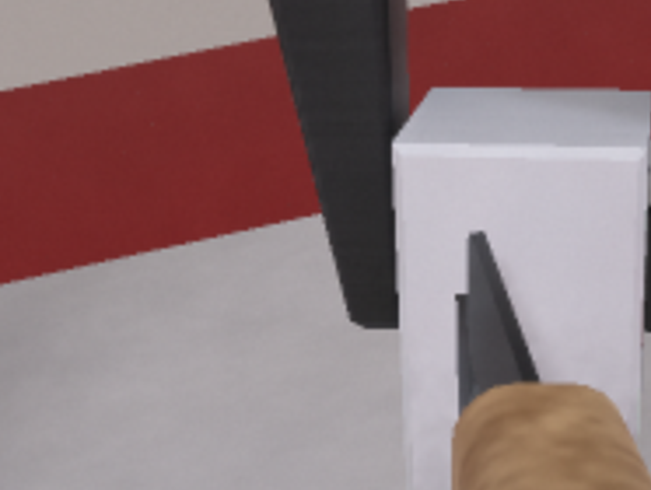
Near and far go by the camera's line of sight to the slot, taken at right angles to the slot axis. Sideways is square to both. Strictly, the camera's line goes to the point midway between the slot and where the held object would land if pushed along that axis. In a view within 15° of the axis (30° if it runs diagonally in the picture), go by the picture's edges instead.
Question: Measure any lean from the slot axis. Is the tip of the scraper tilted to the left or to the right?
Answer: The tip is tilted to the left.

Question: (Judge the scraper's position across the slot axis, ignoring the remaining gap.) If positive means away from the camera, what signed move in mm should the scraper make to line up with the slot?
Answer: +12 mm

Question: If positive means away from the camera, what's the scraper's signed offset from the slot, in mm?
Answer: -12 mm
